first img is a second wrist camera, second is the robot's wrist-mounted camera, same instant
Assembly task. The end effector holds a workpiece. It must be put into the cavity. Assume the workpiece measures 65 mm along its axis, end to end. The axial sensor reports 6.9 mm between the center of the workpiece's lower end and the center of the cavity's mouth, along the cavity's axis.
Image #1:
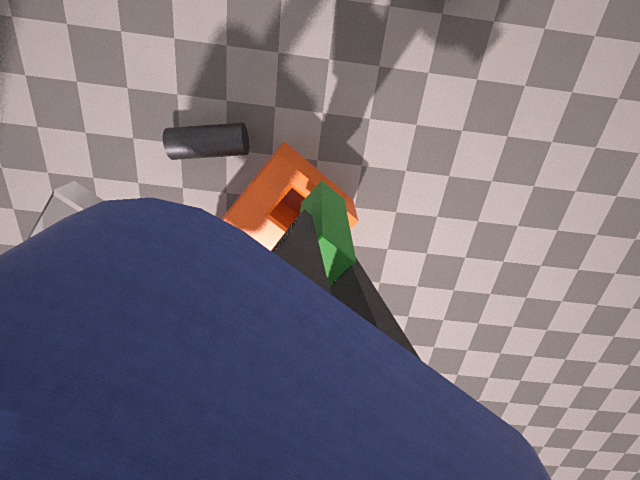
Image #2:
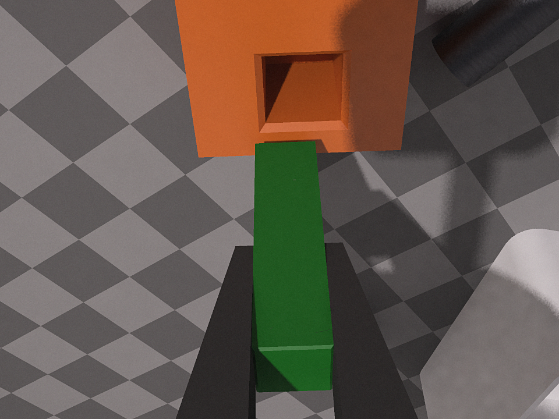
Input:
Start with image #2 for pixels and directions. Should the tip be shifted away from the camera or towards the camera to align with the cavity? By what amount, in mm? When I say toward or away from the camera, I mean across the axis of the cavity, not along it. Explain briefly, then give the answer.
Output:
Image #2: tip at [285, 164], cavity at [303, 93]
Image #1: tip at [323, 200], cavity at [294, 213]
Let g be the gap along the axis, d the offset away from image #2's camera, and s the offset to the right in image #2
s ≈ -5.5 mm
In image #2 it looks 18.3 mm out along the axis: 0.55 g + 0.83 d + 0.02 s = 18.3
In image #1 it looks -9.3 mm out along the axis: 0.38 g - 0.81 d - 0.44 s = -9.3
Solving: g = 6.8 mm, d = 17.7 mm
So: towards, 17.7 mm
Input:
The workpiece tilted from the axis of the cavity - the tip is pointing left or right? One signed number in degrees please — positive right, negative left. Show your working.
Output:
Tip at [285, 164]
50 mm back along its center line: [291, 312]
If it were straight, that would be at [291, 312]
The difference has a component of 0.2 px right
At about 4.66 px/mm, that's 0.2 / 4.66 = 0.0 mm
Its back end leans asin(0.0 / 50) = 0° that way
So: 0
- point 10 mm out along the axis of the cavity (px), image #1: [293, 220]
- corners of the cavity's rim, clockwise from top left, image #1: [291, 188], [321, 212], [297, 237], [268, 215]
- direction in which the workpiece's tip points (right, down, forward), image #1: [0.00, -0.44, 0.90]
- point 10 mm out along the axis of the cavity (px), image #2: [304, 116]
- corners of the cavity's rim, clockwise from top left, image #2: [261, 60], [344, 56], [341, 124], [265, 127]
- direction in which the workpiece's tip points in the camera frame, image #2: [-0.01, -0.69, 0.73]
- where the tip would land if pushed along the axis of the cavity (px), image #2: [285, 148]
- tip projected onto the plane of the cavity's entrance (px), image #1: [323, 196]
